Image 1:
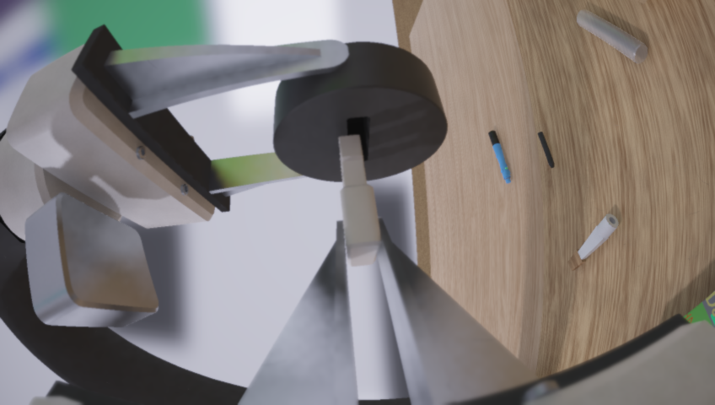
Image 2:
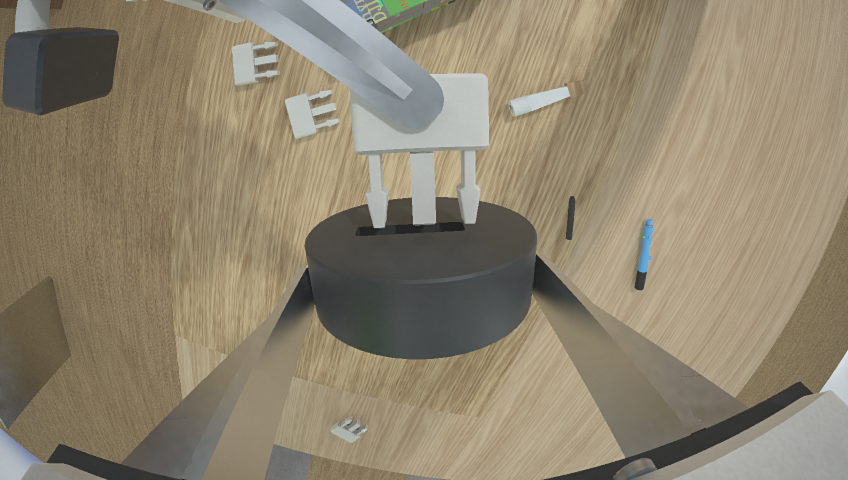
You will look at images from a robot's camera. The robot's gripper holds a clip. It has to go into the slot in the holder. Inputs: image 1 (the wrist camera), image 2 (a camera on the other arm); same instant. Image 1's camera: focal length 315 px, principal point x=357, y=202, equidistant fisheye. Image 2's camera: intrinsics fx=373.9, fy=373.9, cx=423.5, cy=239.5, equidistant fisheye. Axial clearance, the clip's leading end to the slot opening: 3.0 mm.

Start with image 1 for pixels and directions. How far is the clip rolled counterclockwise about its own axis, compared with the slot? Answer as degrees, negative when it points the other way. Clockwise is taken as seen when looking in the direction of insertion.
-1
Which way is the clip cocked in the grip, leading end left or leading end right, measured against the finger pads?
Left
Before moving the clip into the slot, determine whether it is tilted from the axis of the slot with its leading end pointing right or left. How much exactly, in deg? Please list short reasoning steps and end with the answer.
Leading end at x=349, y=155
30 mm back along its center line: x=360, y=237
If it were straight, that would be at x=358, y=237
The difference has a component of 2.2 px right
At about 3.14 px/mm, that's 2.2 / 3.14 = 0.7 mm
Its rear end leans asin(0.7 / 30) = 1° that way, so its leading end points left
Answer: Left, 1°
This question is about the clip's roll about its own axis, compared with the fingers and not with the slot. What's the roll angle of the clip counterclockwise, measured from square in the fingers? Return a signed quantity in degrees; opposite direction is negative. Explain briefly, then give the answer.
Across its leading end, its midline runs from x=340, y=156 to x=358, y=154
Square in the fingers, that would run from x=340, y=156 to x=358, y=154
So it's rolled about 0°
Answer: 0
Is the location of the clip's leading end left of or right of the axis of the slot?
Left
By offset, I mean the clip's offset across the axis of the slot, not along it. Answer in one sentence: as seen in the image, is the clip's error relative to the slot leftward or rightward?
Its error is leftward.
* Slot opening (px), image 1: x=358, y=141
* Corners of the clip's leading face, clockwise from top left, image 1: x=338, y=136, x=359, y=134, x=358, y=170, x=341, y=172
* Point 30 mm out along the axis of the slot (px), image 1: x=368, y=224
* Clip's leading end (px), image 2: x=424, y=221
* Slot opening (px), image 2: x=410, y=228
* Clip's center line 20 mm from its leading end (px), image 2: x=421, y=143
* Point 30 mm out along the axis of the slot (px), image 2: x=404, y=115
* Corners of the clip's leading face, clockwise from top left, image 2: x=375, y=220, x=471, y=215, x=475, y=223, x=373, y=228
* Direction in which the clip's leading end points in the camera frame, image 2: [0.04, 0.94, 0.35]
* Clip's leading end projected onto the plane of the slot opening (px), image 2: x=424, y=232
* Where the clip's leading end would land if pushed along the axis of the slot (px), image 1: x=348, y=148
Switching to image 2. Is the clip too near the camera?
Yes
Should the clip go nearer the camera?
No
